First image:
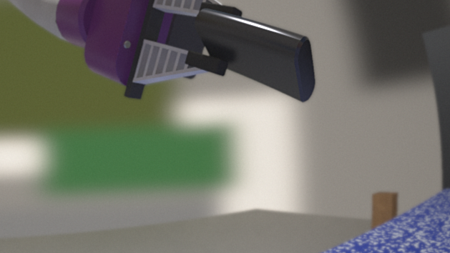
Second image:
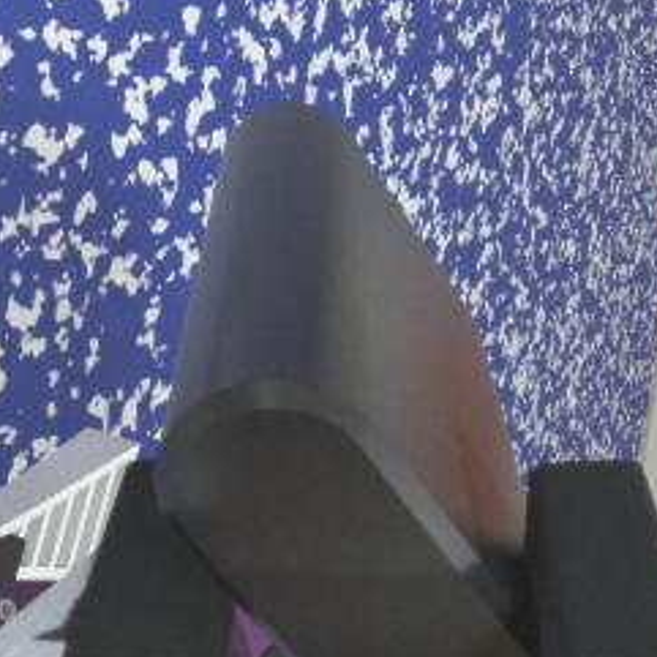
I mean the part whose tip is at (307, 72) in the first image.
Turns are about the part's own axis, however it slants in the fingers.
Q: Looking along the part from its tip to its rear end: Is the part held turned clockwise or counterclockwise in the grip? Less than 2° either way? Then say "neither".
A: Clockwise
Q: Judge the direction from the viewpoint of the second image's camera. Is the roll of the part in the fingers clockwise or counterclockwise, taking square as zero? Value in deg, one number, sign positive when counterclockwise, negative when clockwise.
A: 31.5
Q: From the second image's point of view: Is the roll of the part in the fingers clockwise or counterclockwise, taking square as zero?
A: Counterclockwise
